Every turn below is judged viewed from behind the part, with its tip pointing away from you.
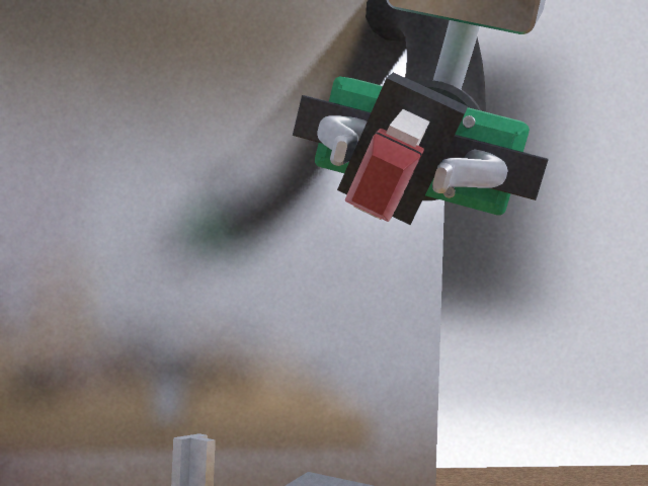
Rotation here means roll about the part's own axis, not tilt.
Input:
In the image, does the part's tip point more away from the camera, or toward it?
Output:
Toward
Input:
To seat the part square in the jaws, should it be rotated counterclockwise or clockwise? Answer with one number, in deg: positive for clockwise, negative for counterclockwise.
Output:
11
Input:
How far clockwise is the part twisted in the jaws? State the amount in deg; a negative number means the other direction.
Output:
-11
